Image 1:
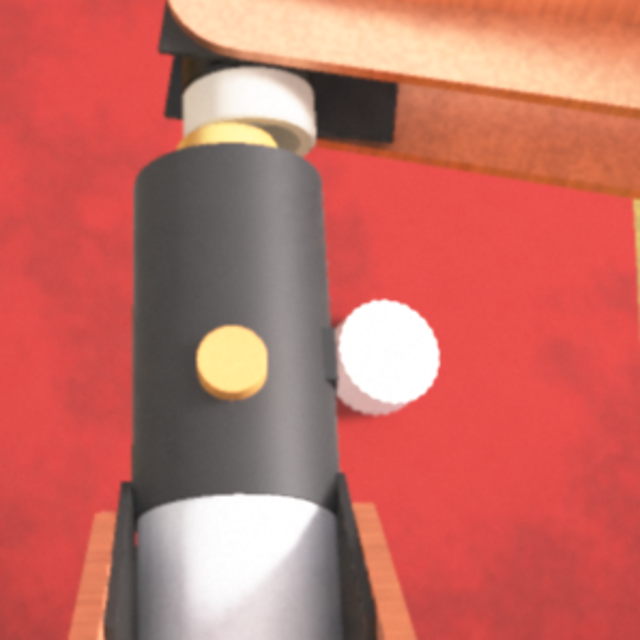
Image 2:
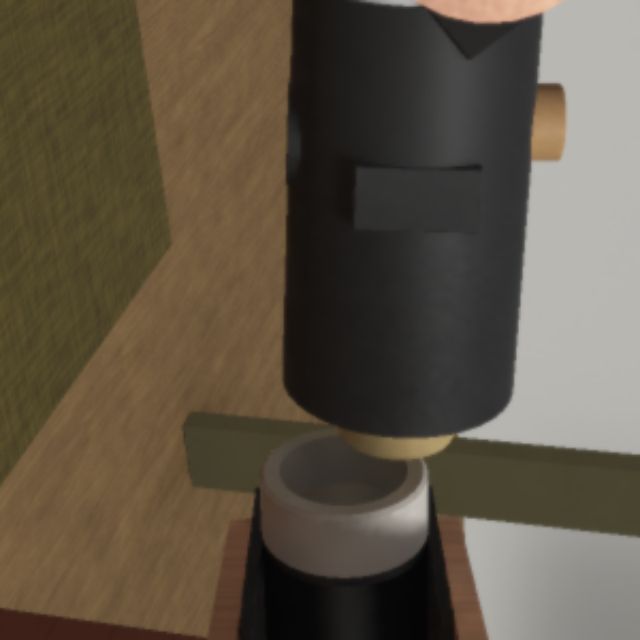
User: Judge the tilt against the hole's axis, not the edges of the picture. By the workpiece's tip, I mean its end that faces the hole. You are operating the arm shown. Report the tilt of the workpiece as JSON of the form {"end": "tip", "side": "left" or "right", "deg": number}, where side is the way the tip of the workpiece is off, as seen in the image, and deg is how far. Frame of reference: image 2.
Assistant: {"end": "tip", "side": "left", "deg": 3}
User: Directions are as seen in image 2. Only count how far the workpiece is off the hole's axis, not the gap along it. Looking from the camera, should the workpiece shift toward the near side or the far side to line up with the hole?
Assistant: Near side
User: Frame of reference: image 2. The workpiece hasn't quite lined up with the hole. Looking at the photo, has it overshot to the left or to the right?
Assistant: It has overshot to the right.
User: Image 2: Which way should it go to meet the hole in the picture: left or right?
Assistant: Left
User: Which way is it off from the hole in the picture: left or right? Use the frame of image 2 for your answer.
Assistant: Right
